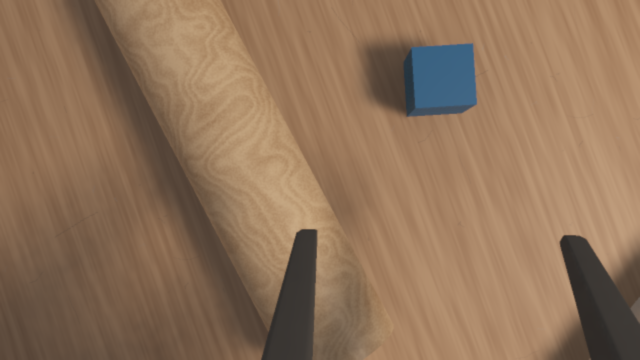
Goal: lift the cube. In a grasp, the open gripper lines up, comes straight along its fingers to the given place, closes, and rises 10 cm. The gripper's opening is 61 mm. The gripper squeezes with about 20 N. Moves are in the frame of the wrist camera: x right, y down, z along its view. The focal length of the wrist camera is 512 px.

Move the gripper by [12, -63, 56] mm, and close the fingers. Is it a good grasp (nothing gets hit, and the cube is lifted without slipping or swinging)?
Yes.

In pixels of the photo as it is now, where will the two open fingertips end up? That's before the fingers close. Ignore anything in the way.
[351, 44] and [520, 46]
